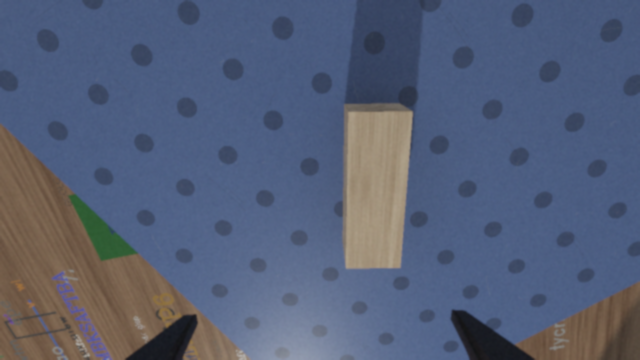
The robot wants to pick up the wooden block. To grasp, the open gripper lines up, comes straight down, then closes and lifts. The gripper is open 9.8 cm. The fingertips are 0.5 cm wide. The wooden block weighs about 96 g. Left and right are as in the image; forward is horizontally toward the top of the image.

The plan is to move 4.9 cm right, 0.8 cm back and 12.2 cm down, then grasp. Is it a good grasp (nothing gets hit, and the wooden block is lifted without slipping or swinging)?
Yes

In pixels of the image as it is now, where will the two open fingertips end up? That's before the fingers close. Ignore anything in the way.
(322, 207) and (456, 204)
